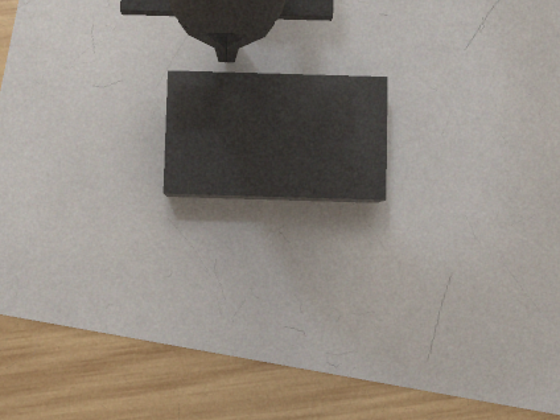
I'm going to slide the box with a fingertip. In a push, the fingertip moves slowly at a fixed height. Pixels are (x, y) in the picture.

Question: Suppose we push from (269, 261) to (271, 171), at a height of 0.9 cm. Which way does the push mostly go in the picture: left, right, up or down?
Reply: up

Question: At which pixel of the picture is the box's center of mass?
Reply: (274, 138)

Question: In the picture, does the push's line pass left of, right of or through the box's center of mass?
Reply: Through it

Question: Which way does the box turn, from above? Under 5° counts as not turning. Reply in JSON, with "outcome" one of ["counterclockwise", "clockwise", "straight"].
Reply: {"outcome": "straight"}
